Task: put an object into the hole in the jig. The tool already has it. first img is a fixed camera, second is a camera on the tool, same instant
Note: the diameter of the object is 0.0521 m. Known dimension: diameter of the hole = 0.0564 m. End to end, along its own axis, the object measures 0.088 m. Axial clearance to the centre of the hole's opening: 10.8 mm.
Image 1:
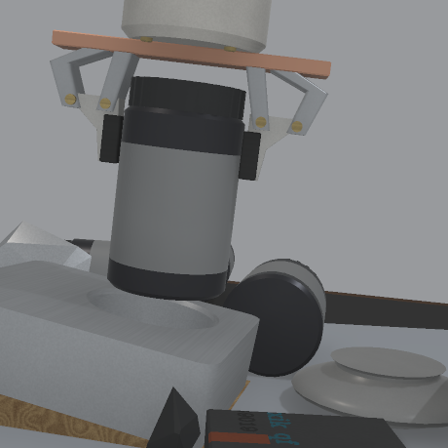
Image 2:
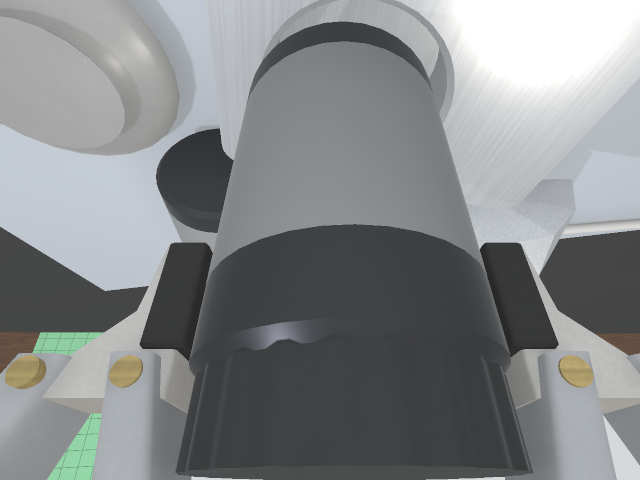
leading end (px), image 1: (165, 286)
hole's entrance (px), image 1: (153, 307)
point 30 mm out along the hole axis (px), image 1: (167, 241)
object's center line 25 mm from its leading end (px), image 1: (172, 230)
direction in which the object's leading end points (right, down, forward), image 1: [-0.12, 0.99, 0.10]
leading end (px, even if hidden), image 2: (339, 113)
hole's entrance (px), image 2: (354, 100)
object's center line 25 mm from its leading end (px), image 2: (341, 174)
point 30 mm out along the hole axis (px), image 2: (348, 168)
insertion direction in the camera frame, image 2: [0.09, -0.82, 0.56]
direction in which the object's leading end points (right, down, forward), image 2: [0.00, -0.81, 0.58]
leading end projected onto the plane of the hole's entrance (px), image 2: (342, 91)
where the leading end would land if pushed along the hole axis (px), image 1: (160, 310)
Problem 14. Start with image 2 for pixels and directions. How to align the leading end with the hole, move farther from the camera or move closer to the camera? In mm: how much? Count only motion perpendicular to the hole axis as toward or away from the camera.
2.8 mm farther
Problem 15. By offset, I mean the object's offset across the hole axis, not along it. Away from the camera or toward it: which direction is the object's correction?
Away from the camera.
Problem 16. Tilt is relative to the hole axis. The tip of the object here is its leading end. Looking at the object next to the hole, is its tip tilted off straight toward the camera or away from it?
Its tip is tilted off away from the camera.
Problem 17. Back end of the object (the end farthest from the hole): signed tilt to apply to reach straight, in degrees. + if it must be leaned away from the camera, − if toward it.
2°
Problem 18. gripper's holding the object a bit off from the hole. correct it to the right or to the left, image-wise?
to the right
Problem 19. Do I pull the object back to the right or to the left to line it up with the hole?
right
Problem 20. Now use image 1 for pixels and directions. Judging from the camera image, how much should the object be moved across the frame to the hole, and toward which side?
3.6 mm toward the left
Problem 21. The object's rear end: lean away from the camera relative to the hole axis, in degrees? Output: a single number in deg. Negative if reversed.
-1
